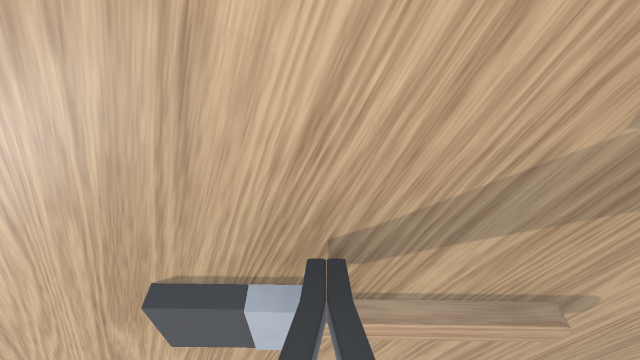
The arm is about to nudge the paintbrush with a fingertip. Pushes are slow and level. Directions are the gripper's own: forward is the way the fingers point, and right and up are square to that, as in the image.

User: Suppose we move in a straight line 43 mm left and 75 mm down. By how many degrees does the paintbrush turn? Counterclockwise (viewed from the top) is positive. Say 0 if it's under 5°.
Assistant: 28

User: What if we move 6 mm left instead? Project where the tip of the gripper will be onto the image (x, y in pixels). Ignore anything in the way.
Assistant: (310, 271)

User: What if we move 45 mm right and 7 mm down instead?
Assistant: (436, 279)
